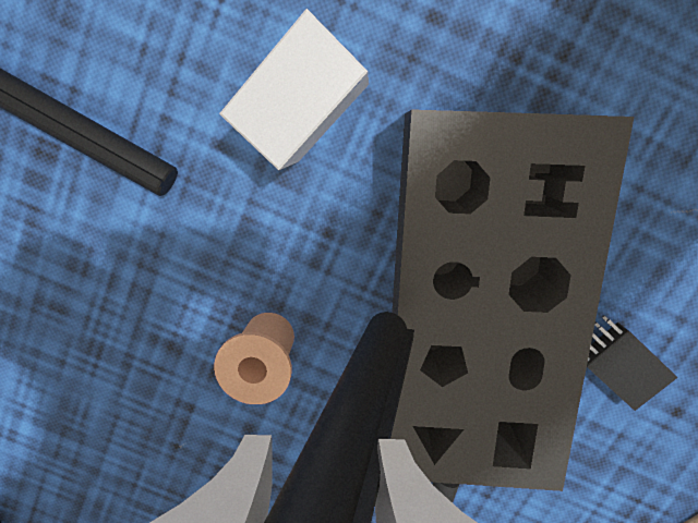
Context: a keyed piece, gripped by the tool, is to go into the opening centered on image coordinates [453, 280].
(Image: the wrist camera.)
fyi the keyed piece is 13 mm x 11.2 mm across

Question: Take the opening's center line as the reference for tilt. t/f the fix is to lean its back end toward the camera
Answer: false
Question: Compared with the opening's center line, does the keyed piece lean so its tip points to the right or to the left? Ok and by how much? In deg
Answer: 8° right
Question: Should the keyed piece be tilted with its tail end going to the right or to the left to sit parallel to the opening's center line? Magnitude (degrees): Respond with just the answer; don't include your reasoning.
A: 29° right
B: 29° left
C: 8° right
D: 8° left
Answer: C
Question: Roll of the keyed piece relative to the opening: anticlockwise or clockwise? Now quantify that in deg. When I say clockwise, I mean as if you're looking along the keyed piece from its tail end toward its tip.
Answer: 1° clockwise
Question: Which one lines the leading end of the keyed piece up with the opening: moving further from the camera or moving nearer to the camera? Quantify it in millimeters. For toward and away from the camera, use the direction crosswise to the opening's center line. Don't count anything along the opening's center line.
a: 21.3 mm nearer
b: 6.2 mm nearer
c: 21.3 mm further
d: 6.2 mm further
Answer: b
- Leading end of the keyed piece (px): (387, 330)
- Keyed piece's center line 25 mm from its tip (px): (372, 367)
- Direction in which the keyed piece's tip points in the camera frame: [0.23, -0.20, 0.95]
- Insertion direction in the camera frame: [0.06, -0.27, 0.96]
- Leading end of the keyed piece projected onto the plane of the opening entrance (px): (386, 317)
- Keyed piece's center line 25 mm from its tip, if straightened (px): (390, 374)
